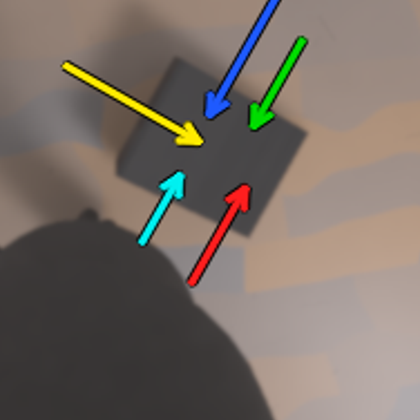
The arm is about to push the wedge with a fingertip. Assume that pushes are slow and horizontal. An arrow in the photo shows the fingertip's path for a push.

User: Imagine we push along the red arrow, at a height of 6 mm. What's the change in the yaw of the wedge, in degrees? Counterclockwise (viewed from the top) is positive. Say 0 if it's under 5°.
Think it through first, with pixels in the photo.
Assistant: The push goes from (191, 282) to (245, 188).
In the photo, it goes mostly up.
The center of mass is at (195, 139).
The push's line passes right of the center of mass.
Pushing up, right of the center of mass, turns it counterclockwise.
Answer: 32
